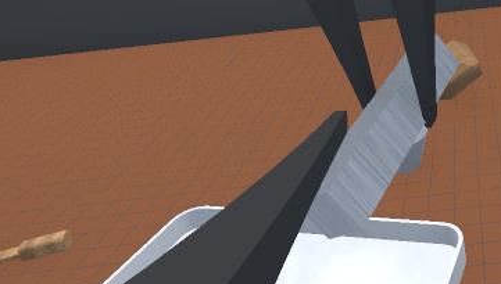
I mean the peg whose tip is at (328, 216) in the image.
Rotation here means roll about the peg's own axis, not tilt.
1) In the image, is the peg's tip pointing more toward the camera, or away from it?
Toward
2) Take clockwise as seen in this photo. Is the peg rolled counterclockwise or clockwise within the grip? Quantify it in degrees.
Counterclockwise, 28°
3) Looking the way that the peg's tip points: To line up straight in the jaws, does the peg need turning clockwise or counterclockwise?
Counterclockwise
